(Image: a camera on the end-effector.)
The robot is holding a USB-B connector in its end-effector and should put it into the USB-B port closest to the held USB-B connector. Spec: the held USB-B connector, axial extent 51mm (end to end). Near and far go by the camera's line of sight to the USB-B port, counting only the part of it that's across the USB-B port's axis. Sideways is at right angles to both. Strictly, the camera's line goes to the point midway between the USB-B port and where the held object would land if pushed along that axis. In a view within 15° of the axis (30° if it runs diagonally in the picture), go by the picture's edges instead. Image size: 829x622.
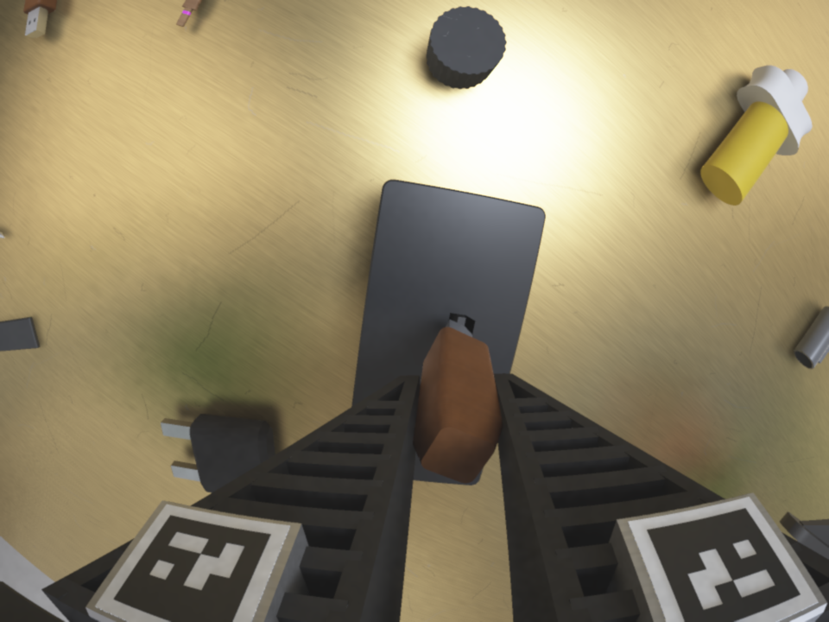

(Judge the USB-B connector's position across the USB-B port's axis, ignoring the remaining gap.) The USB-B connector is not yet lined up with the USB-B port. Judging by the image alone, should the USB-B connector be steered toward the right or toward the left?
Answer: Toward the right
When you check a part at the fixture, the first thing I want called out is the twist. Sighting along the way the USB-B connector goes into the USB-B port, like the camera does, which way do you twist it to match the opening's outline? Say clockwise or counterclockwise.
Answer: counterclockwise
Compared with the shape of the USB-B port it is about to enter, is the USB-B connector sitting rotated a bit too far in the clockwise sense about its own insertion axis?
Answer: Yes
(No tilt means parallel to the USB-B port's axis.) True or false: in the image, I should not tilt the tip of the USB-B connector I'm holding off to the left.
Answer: False
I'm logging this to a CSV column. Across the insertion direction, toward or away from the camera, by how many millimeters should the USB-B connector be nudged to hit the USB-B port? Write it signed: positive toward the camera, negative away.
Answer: -1
